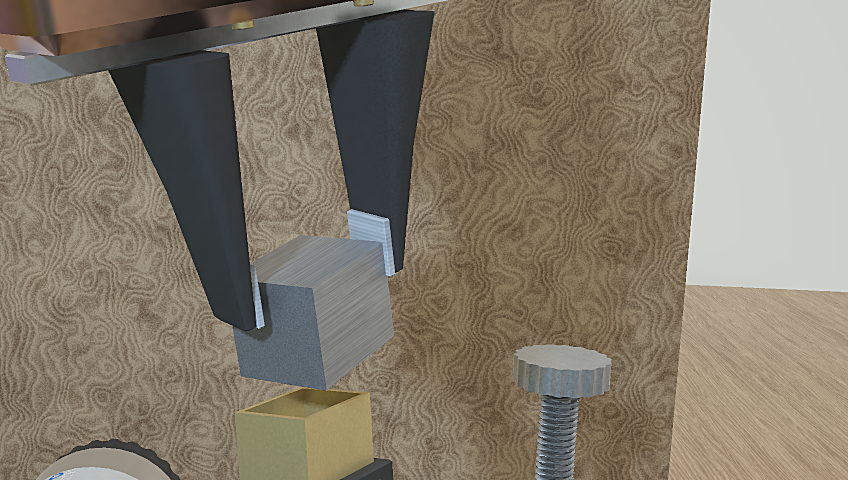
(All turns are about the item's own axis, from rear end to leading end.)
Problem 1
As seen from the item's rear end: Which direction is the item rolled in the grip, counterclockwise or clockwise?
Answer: counterclockwise

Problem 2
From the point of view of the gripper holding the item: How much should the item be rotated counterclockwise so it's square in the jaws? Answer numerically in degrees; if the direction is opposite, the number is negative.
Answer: -20
